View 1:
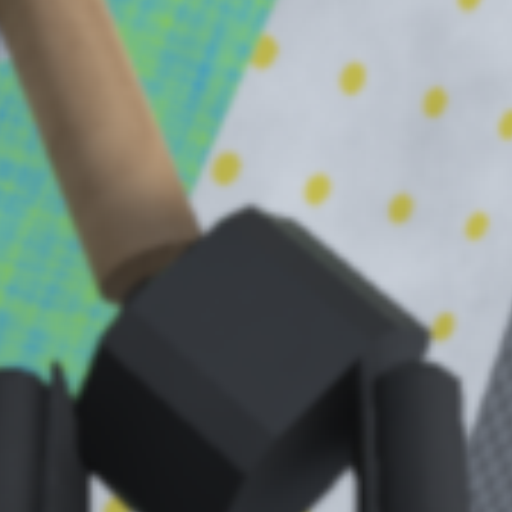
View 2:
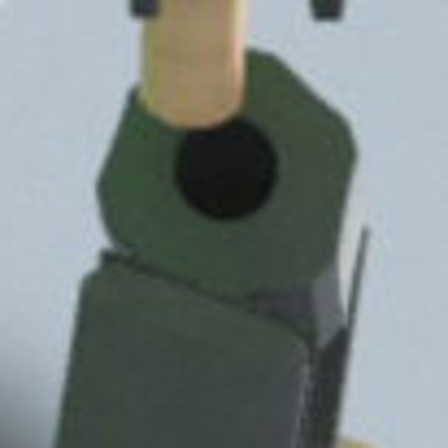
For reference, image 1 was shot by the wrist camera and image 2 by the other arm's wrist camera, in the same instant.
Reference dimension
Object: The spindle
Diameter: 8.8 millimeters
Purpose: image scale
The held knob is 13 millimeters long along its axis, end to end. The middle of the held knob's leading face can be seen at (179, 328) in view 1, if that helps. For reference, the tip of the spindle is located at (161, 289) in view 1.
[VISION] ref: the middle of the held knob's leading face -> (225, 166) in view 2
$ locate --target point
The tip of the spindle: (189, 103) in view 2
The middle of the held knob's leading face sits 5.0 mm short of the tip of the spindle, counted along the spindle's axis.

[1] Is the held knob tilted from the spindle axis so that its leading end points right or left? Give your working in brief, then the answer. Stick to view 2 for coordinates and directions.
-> Leading end at (225, 166)
10 mm back along its center line: (236, 220)
If it were straight, that would be at (220, 262)
The difference has a component of 15.1 px right
At about 11.3 px/mm, that's 15.1 / 11.3 = 1.3 mm
Its tail end leans asin(1.3 / 10) = 7° that way, so its leading end points left
Final answer: Left
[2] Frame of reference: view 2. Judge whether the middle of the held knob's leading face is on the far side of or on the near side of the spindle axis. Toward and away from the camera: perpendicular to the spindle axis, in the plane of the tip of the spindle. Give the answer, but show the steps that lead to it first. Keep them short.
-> View 2: leading end at (225, 166), spindle at (189, 103)
View 1: leading end at (179, 328), spindle at (161, 289)
Let g be the gap along the axis, d the offset away from view 2's camera, and s the offset to the right in view 2
s ≈ 3.4 mm
In view 2 it looks 4.7 mm out along the axis: 0.78 g - 0.62 d + 0.01 s = 4.7
In view 1 it looks 0.2 mm across the axis (right is positive): 0.92 d + 0.39 s = 0.2
Solving: g = 5.0 mm, d = -1.2 mm
Final answer: Near side
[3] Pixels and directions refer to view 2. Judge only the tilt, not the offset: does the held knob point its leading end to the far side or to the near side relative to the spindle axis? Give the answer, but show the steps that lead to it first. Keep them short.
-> Leading end at (225, 166)
10 mm back along its center line: (236, 220)
If it were straight, that would be at (220, 262)
The difference has a component of 35.3 px to the far side
At about 8.81 px/mm, that's 35.3 / 8.81 = 4.0 mm
Its tail end leans asin(4.0 / 10) = 24° that way, so its leading end points to the near side
Final answer: Near side
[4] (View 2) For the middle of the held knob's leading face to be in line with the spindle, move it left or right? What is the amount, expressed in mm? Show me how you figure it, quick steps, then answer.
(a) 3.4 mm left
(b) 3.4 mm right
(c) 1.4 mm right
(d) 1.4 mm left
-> Leading end at (225, 166), spindle at (189, 103)
Gap along the axis ≈ 5.0 mm
Pushed straight on, it lands at (228, 116)
Its miss has a component of 39.6 px right
Scale that way ≈ 11.81 px/mm
Offset = 39.6 / 11.81 = 3.4 mm
Final answer: a
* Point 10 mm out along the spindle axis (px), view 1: (209, 408)
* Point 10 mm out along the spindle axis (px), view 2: (185, 200)
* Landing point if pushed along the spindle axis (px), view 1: (155, 268)
